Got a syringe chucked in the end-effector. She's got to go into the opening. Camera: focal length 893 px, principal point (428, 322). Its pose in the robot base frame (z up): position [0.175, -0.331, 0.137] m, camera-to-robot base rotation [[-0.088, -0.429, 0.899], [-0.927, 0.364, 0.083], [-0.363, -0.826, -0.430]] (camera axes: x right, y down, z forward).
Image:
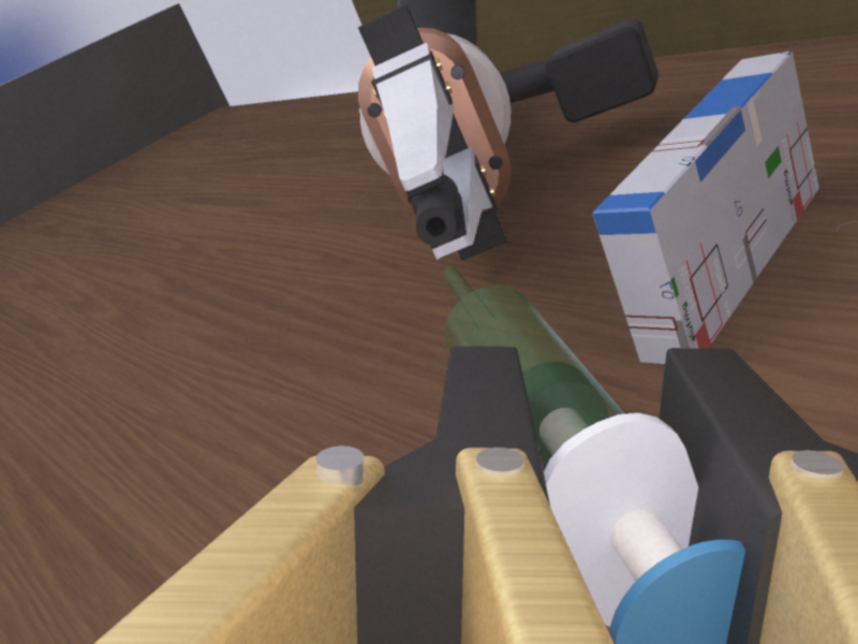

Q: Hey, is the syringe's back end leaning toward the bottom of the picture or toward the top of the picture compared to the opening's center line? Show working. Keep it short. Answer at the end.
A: Tip at (450, 273)
50 mm back along its center line: (544, 405)
If it were straight, that would be at (457, 379)
The difference has a component of 31.3 px toward the bottom of the picture
At about 6.35 px/mm, that's 31.3 / 6.35 = 4.9 mm
Its back end leans asin(4.9 / 50) = 6° that way, so its tip points toward the top of the picture
So: down
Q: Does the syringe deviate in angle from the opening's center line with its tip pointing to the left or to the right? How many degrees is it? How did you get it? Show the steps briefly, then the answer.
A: Tip at (450, 273)
50 mm back along its center line: (544, 405)
If it were straight, that would be at (457, 379)
The difference has a component of 89.8 px to the right
At about 6.98 px/mm, that's 89.8 / 6.98 = 12.9 mm
Its back end leans asin(12.9 / 50) = 15° that way, so its tip points to the left
So: 15° left
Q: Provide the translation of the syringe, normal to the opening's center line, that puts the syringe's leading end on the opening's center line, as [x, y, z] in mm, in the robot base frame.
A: [0.5, 1.6, 3.5]
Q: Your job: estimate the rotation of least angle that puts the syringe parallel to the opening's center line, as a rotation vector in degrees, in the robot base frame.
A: [-1, 11, -12]
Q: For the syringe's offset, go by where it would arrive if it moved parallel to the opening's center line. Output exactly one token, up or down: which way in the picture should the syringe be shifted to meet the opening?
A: up
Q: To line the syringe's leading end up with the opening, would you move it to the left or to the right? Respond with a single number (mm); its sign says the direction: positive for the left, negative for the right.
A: +2.8
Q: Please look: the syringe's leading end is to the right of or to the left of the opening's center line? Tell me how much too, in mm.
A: 2.8 mm right
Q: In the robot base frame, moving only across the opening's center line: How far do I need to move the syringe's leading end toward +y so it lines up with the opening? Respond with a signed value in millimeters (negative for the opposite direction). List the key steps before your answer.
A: Move to the right ≈ -2.8 mm, along [-0.09, -0.93, -0.36]
Move toward the bottom of the picture ≈ -2.7 mm, along [-0.09, 0.37, -0.92]
y: -2.8 × -0.93 + -2.7 × 0.37 = 1.6 mm
So: +1.6
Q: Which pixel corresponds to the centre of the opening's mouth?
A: (435, 226)
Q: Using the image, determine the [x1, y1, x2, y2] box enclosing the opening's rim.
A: [425, 216, 445, 236]
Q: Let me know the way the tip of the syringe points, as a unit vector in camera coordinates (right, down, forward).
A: [-0.25, -0.43, 0.87]
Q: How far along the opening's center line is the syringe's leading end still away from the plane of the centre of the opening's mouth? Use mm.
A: Hard to tell from nearly end-on: about 9 to 30 mm. A look from the side would settle it.
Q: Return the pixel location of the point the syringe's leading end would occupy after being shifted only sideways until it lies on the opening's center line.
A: (436, 260)
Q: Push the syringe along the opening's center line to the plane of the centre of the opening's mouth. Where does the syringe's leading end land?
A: (448, 238)
